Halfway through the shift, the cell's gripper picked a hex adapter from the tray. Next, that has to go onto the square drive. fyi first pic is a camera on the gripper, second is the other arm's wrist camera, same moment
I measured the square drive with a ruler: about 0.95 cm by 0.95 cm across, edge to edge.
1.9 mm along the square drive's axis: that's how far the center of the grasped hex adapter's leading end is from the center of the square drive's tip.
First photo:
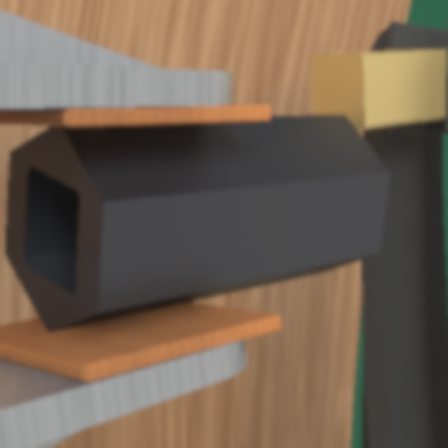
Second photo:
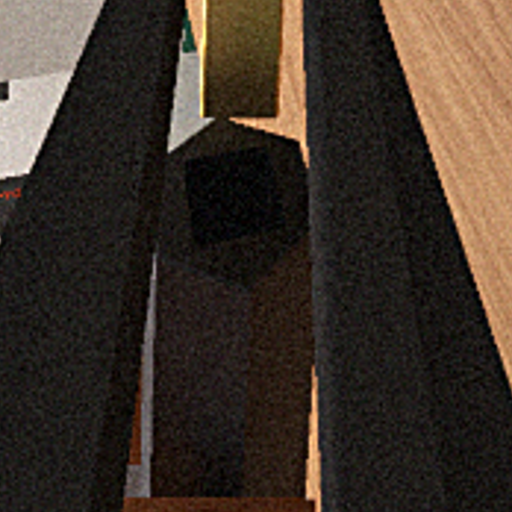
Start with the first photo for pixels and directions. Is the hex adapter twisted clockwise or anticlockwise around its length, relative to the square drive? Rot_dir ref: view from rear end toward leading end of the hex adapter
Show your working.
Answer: Across its leading end, its midline runs from (327, 267) to (345, 118)
Matched to the square drive, that would run from (339, 270) to (333, 116)
So it's rolled about 13° clockwise
Answer: clockwise
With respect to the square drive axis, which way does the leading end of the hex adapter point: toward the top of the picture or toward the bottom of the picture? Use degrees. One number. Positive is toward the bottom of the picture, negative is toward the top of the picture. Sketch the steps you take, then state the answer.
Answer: Leading end at (335, 193)
30 mm back along its center line: (167, 215)
If it were straight, that would be at (168, 231)
The difference has a component of 16.4 px toward the top of the picture
At about 9.72 px/mm, that's 16.4 / 9.72 = 1.7 mm
Its rear end leans asin(1.7 / 30) = 3° that way, so its leading end points toward the bottom of the picture
Answer: 3
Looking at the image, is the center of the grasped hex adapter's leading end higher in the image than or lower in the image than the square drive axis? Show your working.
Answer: Leading end at (335, 193), square drive at (337, 91)
Gap along the axis ≈ 1.9 mm
Pushed straight on, it lands at (344, 192)
Its miss has a component of 100.3 px toward the bottom of the picture
Scale that way ≈ 7.97 px/mm
Offset = 100.3 / 7.97 = 12.6 mm
Answer: lower
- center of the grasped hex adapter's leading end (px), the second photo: (232, 193)
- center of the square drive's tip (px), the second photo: (240, 87)
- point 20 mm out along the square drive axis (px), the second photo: (234, 232)
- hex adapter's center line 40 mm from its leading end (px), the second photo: (220, 482)
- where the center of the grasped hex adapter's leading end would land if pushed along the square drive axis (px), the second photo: (233, 177)
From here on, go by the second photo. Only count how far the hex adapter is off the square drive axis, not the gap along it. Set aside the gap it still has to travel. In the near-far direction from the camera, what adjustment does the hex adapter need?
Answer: Move it farther from the camera.
